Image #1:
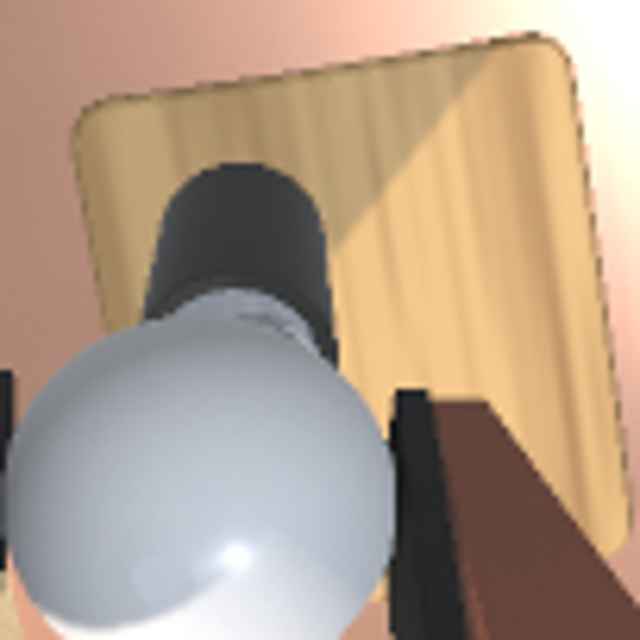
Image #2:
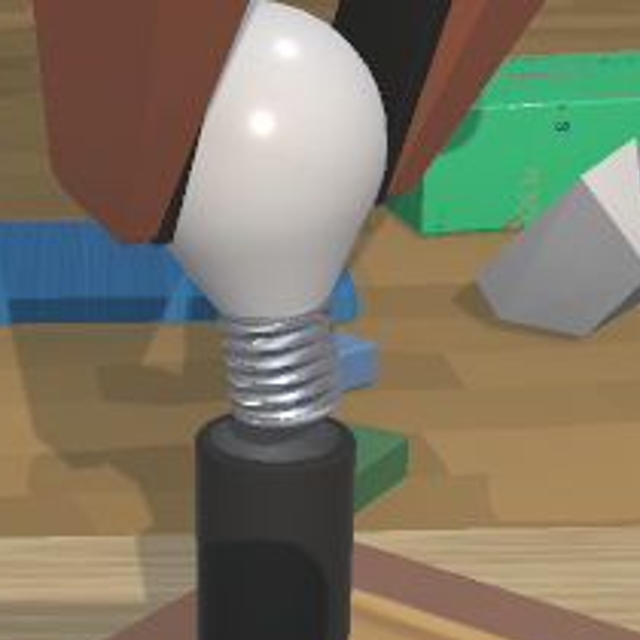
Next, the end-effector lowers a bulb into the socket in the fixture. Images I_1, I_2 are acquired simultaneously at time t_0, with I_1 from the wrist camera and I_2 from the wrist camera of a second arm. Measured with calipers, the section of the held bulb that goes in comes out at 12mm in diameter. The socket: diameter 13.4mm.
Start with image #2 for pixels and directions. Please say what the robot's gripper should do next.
Tilt the bulb's back end 8° right and 3° away from the camera, pivoting on its leading end. Shift the bulb 1.1 mm left and 1.1 mm towards the camera. Then guide it straight in.
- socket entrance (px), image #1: (236, 364)
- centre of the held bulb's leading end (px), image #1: (255, 378)
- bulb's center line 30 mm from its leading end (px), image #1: (191, 519)
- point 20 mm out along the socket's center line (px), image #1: (231, 464)
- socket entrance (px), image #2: (275, 436)
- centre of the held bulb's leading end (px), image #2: (287, 405)
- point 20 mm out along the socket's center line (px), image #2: (278, 244)
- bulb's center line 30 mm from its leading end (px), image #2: (249, 111)
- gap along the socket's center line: 2.9 mm
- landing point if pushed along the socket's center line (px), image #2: (286, 432)
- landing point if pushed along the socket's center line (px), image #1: (255, 365)
